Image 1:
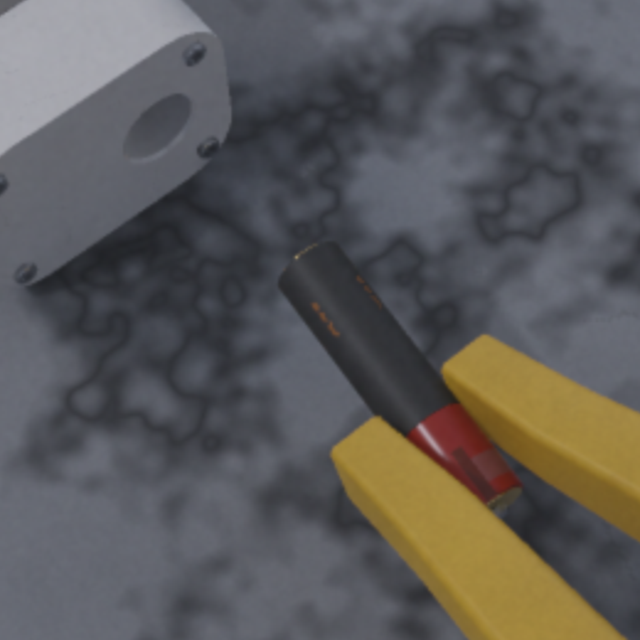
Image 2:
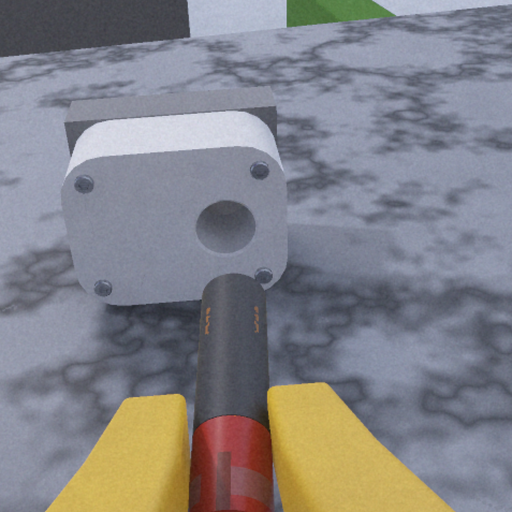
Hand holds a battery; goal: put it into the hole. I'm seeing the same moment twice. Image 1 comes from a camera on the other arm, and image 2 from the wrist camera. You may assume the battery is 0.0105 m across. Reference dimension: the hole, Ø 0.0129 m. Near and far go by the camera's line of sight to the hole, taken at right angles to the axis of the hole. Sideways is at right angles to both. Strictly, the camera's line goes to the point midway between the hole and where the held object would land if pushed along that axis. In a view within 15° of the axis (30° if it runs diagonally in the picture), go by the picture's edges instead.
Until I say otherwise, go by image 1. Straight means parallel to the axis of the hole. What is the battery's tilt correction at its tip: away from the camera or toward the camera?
The tip needs 3.3° away from the camera.
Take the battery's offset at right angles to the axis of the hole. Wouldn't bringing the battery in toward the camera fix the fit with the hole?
No
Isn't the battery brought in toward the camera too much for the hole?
Yes
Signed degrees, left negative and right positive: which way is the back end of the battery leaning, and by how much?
-5.6°
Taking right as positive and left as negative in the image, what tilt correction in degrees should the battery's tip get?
-5.6°
